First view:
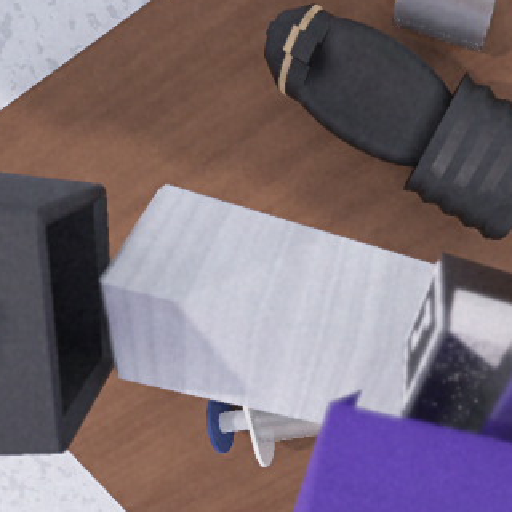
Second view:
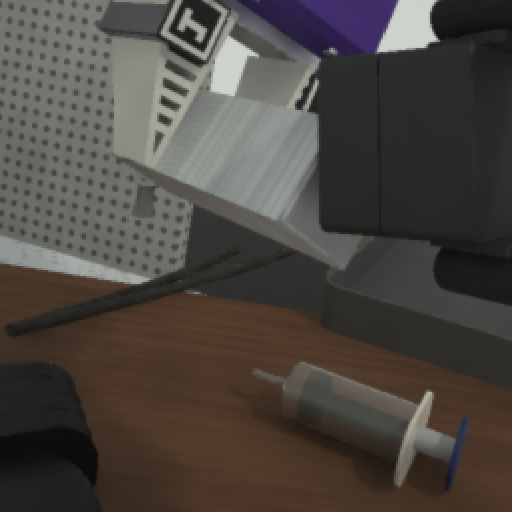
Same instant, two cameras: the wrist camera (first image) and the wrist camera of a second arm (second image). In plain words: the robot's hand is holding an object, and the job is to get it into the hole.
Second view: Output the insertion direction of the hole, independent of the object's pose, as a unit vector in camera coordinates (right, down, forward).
[0.81, -0.02, -0.59]
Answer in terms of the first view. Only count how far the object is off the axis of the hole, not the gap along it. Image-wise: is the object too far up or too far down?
Too far up
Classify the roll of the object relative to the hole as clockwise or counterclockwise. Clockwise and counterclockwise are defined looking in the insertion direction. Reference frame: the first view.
Counterclockwise
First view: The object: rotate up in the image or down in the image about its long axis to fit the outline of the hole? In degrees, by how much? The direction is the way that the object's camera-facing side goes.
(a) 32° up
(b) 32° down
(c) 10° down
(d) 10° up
a
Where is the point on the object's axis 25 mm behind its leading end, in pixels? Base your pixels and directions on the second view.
(276, 175)
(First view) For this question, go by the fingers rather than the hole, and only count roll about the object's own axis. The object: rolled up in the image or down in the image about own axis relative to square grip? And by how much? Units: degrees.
11° down
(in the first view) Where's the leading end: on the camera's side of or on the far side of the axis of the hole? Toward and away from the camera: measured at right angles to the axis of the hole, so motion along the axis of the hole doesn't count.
Far side
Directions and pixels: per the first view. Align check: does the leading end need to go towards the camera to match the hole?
Yes
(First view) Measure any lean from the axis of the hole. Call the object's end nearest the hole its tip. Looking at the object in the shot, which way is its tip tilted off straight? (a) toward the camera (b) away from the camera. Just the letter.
b
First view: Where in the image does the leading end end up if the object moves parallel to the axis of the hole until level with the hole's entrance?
(104, 279)
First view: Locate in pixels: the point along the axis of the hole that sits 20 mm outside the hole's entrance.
(217, 312)
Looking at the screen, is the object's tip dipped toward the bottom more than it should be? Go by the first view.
No
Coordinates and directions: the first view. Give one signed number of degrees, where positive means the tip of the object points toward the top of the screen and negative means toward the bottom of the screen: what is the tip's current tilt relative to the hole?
12
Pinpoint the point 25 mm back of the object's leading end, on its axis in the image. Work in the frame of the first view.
(271, 316)
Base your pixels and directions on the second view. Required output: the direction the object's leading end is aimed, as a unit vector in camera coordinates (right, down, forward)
[0.69, 0.17, -0.71]
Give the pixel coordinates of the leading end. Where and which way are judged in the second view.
(343, 198)
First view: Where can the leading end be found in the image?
(136, 281)
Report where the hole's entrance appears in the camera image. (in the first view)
(87, 306)
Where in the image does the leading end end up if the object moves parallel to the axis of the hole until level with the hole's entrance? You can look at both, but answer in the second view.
(363, 199)
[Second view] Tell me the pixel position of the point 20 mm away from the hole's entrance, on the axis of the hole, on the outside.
(298, 145)
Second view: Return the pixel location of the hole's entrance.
(366, 144)
